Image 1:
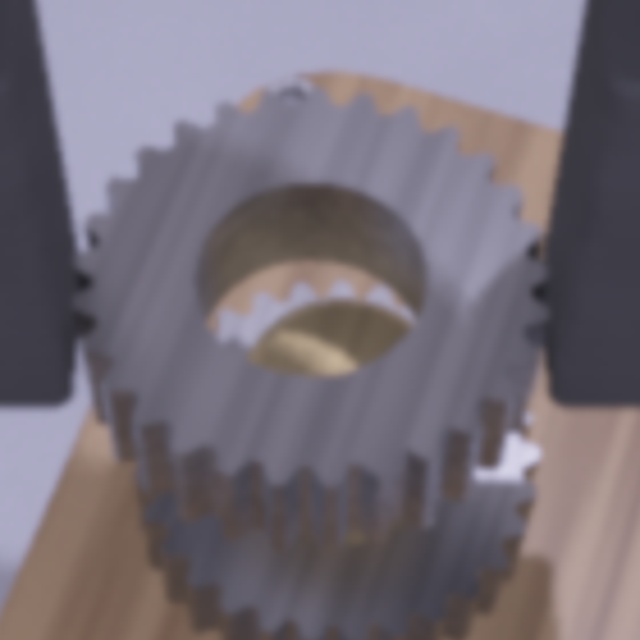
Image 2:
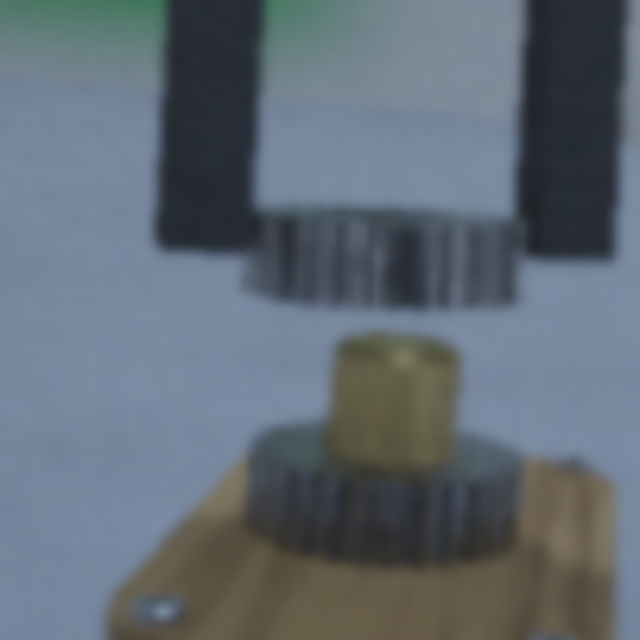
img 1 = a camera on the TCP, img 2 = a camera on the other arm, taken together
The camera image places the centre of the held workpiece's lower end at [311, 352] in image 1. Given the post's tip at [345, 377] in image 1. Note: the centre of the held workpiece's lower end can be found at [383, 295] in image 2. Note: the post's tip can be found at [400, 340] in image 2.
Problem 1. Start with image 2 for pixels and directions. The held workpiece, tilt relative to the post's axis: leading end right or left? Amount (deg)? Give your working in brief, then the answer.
Leading end at [383, 295]
10 mm back along its center line: [388, 196]
If it were straight, that would be at [393, 196]
The difference has a component of 4.4 px left
At about 9.98 px/mm, that's 4.4 / 9.98 = 0.4 mm
Its top leans asin(0.4 / 10) = 2° that way, so its leading end points right
Final answer: right, 2°
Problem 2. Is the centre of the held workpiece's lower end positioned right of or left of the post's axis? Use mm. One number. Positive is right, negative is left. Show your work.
Leading end at [383, 295], post at [400, 340]
Gap along the axis ≈ 4.7 mm
Pushed straight on, it lands at [379, 341]
Its miss has a component of 21.1 px left
Scale that way ≈ 9.92 px/mm
Offset = 21.1 / 9.92 = 2.1 mm
Final answer: -2.1
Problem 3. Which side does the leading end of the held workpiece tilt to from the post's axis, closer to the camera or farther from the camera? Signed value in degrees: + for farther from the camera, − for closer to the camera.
-2
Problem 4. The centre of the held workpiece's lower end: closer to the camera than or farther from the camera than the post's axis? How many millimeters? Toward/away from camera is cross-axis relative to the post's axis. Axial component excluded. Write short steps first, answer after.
Image 2: leading end at [383, 295], post at [400, 340]
Image 1: leading end at [311, 352], post at [345, 377]
Let g be the gap along the axis, d the offset away from image 2's camera, and s the offset to the right in image 2
s ≈ -2.1 mm
In image 2 it looks 4.4 mm out along the axis: 0.98 g + 0.17 d = 4.4
In image 1 it looks 1.3 mm out along the axis: 0.49 g + 0.87 d - 0.1 s = 1.3
Solving: g = 4.7 mm, d = -1.4 mm
Final answer: closer, 1.4 mm
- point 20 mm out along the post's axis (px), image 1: [364, 201]
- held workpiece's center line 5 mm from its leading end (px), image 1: [311, 307]
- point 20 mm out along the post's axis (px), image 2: [419, 145]
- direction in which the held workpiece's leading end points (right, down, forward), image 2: [-0.05, 1.00, -0.01]
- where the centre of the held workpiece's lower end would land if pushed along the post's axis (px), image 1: [308, 389]
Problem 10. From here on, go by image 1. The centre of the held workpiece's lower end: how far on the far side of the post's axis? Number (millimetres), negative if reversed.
-1.1
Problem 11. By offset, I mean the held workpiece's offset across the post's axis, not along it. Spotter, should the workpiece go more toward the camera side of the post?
No
